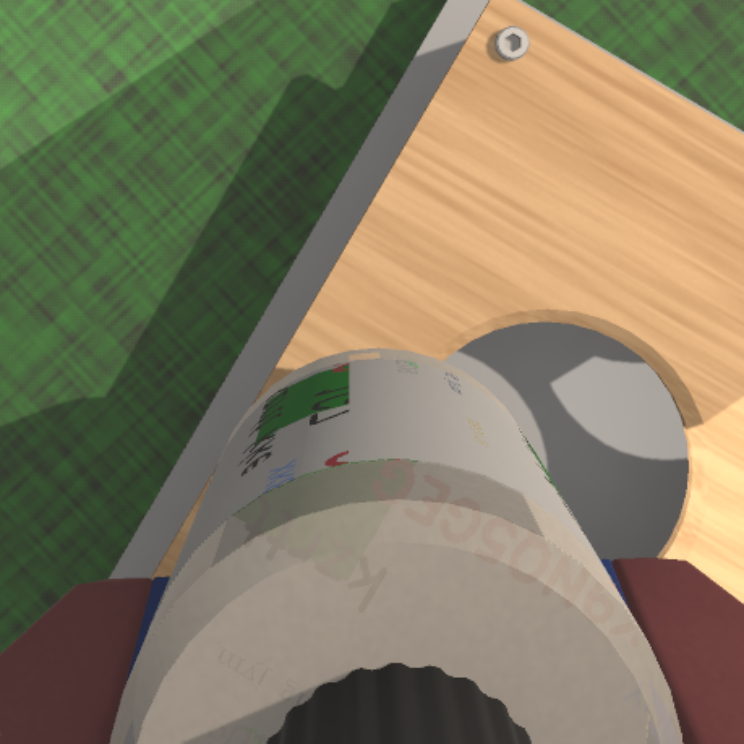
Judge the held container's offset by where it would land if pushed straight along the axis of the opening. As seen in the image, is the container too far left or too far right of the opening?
Too far left
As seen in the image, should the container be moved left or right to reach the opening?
Right
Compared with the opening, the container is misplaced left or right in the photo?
Left
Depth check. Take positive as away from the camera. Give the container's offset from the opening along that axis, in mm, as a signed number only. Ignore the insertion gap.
-7.8
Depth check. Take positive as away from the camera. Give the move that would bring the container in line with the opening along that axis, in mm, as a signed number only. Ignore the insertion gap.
+7.8
